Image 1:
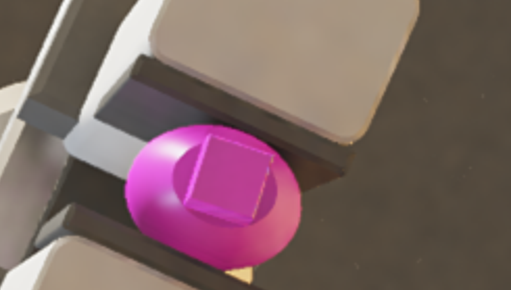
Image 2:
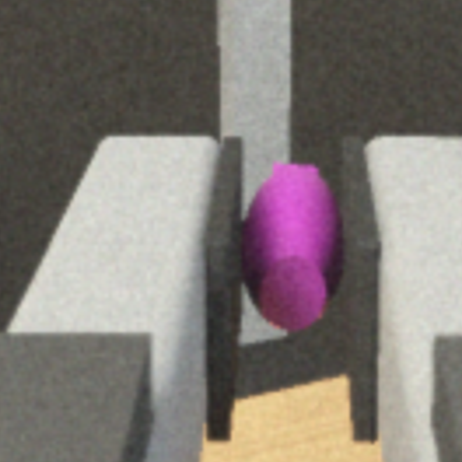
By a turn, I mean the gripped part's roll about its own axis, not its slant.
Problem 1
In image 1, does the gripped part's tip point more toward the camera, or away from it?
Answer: toward
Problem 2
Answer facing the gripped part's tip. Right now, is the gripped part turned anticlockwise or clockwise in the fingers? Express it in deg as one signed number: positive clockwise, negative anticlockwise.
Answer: -6
